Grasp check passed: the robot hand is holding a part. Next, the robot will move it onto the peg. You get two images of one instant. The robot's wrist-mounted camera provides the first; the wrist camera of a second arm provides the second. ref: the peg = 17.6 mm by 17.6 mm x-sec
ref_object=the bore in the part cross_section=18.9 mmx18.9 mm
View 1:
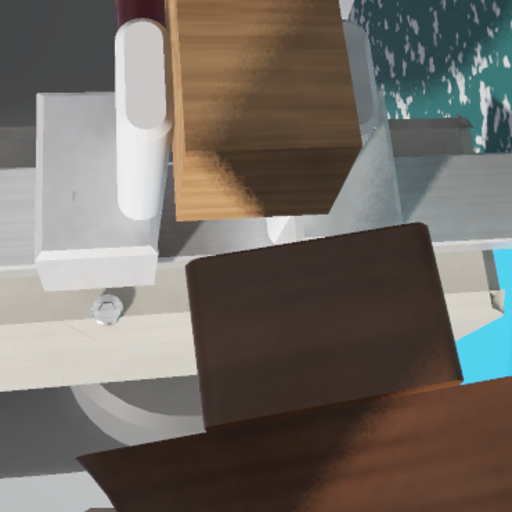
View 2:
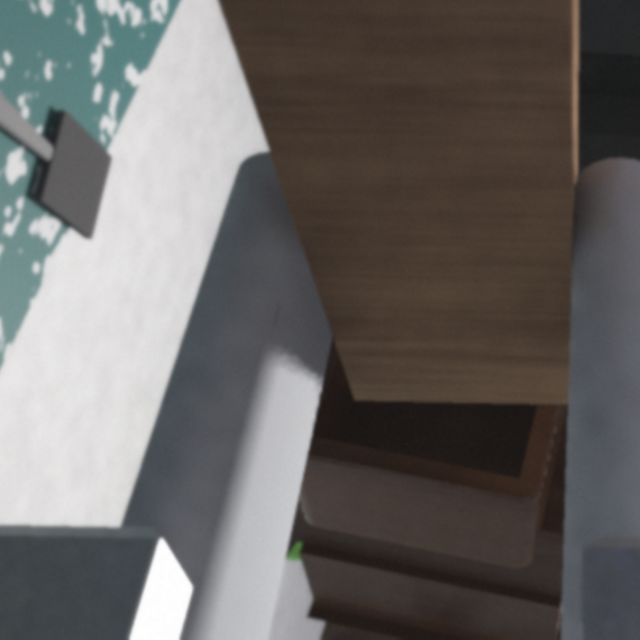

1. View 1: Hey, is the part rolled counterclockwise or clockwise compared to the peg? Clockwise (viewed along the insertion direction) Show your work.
Across its leading end, its midline runs from [194, 289] to [414, 252]
Matched to the peg, that would run from [193, 284] to [410, 257]
So it's rolled about 9° counterclockwise
So: counterclockwise
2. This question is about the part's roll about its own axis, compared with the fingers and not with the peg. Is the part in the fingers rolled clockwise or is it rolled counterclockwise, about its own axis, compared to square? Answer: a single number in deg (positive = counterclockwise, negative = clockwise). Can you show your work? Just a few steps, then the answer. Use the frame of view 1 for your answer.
Across its leading end, its midline runs from [194, 289] to [414, 252]
Square in the fingers, that would run from [194, 290] to [414, 251]
So it's rolled about 2° clockwise
So: -2
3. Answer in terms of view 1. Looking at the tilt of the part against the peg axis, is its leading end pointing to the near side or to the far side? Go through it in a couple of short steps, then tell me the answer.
If it were straight, the part would be seen about 72° from end-on
It's seen about 76° from end-on
Its rear end leans 76 - 72 = 4° to the far side, so its leading end points to the near side
So: near side
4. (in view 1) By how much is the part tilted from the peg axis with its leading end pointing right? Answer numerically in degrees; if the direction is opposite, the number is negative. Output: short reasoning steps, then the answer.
Leading end at [305, 270]
20 mm back along its center line: [341, 477]
If it were straight, that would be at [331, 477]
The difference has a component of 11.0 px right
At about 10.75 px/mm, that's 11.0 / 10.75 = 1.0 mm
Its rear end leans asin(1.0 / 20) = 3° that way, so its leading end points left
So: -3
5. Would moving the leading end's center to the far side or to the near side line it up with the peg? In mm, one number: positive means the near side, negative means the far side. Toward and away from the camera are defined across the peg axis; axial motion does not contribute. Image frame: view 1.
1.0
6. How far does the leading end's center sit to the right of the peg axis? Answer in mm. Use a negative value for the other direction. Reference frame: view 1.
3.3
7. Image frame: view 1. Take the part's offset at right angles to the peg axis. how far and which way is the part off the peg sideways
3.3 mm right
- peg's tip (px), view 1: [264, 185]
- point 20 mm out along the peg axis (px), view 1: [284, 376]
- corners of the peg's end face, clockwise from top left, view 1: [185, 151], [362, 146], [328, 214], [176, 221]
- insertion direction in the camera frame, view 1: [-0.13, -0.88, 0.46]
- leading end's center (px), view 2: [442, 365]
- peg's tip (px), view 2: [472, 309]
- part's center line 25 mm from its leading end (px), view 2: [447, 487]
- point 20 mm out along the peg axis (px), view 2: [486, 413]
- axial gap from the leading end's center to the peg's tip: 9.5 mm
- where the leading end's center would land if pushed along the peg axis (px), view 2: [432, 312]
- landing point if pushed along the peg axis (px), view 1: [295, 186]
